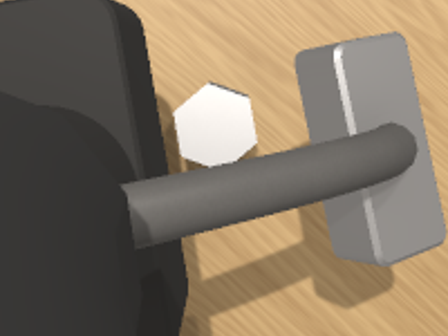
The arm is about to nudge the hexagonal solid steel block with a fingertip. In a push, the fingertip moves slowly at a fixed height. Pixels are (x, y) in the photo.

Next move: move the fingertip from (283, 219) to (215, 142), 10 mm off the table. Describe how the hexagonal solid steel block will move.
It slides, and turns clockwise by about 30° (seen from above).
